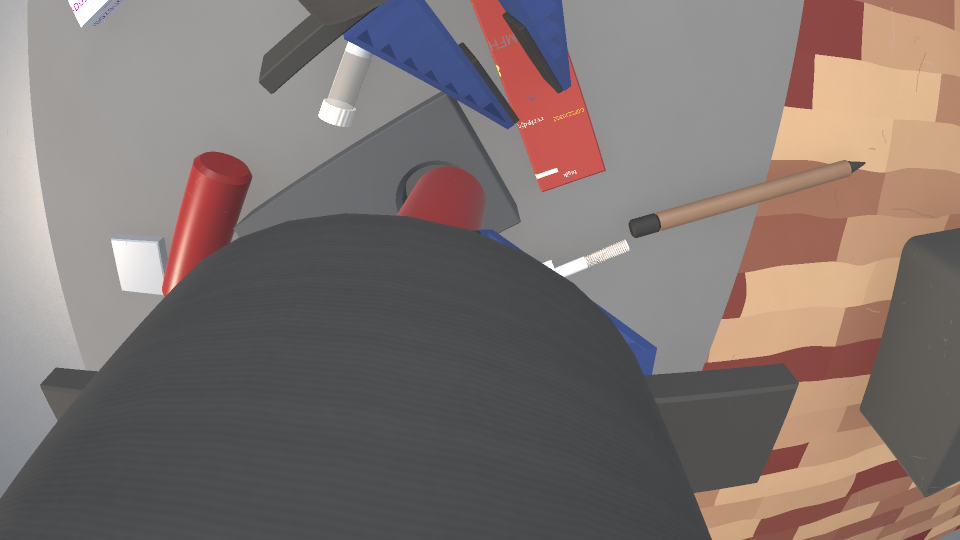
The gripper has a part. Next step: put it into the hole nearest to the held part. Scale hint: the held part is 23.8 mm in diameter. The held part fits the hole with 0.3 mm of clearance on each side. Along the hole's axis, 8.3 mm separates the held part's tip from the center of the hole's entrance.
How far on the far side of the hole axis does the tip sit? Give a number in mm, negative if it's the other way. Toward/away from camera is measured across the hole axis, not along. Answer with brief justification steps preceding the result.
Tip at (449, 200), hole at (437, 200)
Gap along the axis ≈ 8.3 mm
Pushed straight in, it lands at (450, 192)
Its miss has a component of 10.4 px nearer to the camera
Scale that way ≈ 2.8 px/mm
Offset = 10.4 / 2.8 = 3.7 mm
Answer: -3.7
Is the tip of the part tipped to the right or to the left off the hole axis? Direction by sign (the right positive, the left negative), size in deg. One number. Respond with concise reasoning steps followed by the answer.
Tip at (449, 200)
10 mm back along its center line: (445, 211)
If it were straight, that would be at (448, 210)
The difference has a component of 3.0 px to the left
At about 3.28 px/mm, that's 3.0 / 3.28 = 0.9 mm
Its back end leans asin(0.9 / 10) = 5° that way, so its tip points to the right
Answer: 5
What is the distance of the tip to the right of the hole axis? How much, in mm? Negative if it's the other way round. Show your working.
Tip at (449, 200), hole at (437, 200)
Gap along the axis ≈ 8.3 mm
Pushed straight in, it lands at (450, 192)
Its miss has a component of 12.0 px to the right
Scale that way ≈ 2.96 px/mm
Offset = 12.0 / 2.96 = 4.1 mm
Answer: 4.1
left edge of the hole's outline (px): (401, 195)
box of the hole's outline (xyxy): [401, 166, 472, 233]
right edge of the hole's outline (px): (472, 206)
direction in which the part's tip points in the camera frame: [0.08, -0.46, 0.89]
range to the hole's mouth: 17.9 cm
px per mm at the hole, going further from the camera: 2.8
